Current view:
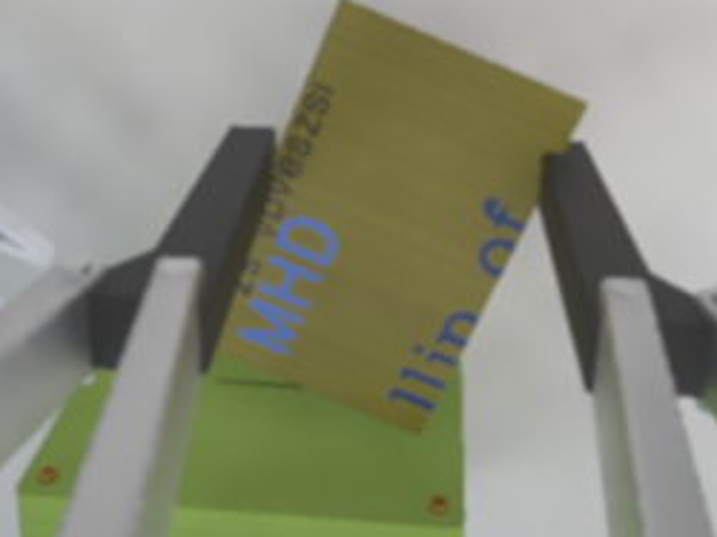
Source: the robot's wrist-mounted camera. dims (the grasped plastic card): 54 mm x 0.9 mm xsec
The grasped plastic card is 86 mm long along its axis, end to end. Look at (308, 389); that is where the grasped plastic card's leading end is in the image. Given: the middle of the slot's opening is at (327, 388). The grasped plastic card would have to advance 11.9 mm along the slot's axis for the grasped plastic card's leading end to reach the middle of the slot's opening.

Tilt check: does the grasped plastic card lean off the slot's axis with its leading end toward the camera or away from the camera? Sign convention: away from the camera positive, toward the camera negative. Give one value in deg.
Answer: 1

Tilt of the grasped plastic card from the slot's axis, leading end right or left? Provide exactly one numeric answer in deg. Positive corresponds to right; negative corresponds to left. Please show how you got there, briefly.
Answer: Leading end at (308, 389)
50 mm back along its center line: (395, 201)
If it were straight, that would be at (313, 184)
The difference has a component of 82.3 px right
At about 4.79 px/mm, that's 82.3 / 4.79 = 17.2 mm
Its rear end leans asin(17.2 / 50) = 20° that way, so its leading end points left
=> -20

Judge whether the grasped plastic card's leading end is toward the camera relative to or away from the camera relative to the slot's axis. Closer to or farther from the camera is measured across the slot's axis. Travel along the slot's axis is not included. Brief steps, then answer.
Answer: Leading end at (308, 389), slot at (327, 388)
Gap along the axis ≈ 11.9 mm
Pushed straight in, it lands at (307, 434)
Its miss has a component of 45.4 px toward the camera
Scale that way ≈ 2.82 px/mm
Offset = 45.4 / 2.82 = 16.1 mm
=> Toward

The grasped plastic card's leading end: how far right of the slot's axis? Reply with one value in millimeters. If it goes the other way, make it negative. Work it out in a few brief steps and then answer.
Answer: Leading end at (308, 389), slot at (327, 388)
Gap along the axis ≈ 11.9 mm
Pushed straight in, it lands at (307, 434)
Its miss has a component of 18.3 px left
Scale that way ≈ 4.26 px/mm
Offset = 18.3 / 4.26 = 4.3 mm
=> -4.3

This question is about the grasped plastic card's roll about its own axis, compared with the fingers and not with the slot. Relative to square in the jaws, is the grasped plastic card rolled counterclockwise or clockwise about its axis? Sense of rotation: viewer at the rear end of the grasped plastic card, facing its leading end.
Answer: Clockwise

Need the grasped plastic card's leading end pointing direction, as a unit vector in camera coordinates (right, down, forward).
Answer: [-0.39, 0.88, 0.26]

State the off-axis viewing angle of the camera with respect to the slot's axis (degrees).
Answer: 53

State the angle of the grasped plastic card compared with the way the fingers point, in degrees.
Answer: 91

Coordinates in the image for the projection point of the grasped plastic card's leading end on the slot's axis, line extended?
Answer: (328, 346)

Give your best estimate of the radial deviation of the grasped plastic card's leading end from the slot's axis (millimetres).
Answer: 16.7
